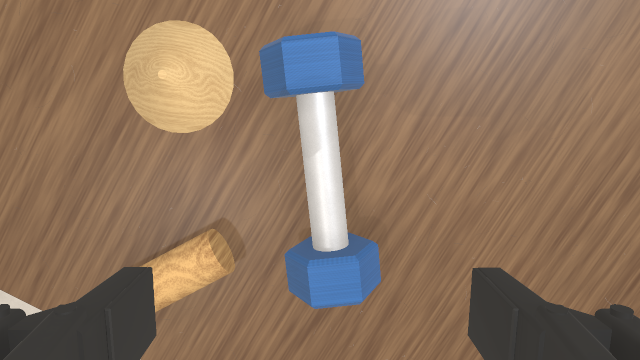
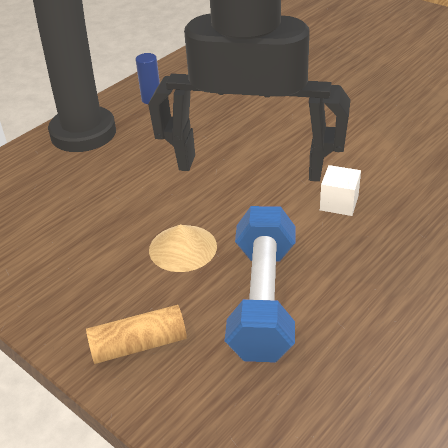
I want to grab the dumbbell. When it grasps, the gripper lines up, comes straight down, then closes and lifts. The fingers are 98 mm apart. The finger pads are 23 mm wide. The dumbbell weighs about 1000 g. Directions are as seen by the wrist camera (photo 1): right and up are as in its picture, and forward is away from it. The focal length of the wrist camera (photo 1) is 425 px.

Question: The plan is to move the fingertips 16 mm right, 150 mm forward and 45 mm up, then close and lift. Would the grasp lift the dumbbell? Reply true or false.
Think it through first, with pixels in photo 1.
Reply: Open fingertips: (267, 168) and (414, 169)
Their height above the table: 20 mm
Way in: clear.
The fingers overlap it by 19 mm from their tips.
Width at the pads: 24 mm
Once gripped, the pads press on it head-on.
Weight: about 1000 g
Center of mass: (323, 171), 1 mm horizontally from the middle of where it's gripped
The pads can hold that.
Answer: true

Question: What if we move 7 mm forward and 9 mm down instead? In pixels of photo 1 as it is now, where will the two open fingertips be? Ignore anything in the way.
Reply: (162, 323) and (462, 323)

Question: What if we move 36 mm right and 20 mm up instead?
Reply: (271, 235) and (584, 236)

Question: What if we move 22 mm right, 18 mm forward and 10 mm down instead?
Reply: (237, 313) and (513, 313)

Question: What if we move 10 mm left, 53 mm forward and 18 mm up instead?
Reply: (178, 224) and (403, 225)

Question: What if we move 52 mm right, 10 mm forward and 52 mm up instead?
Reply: (323, 136) and (615, 138)
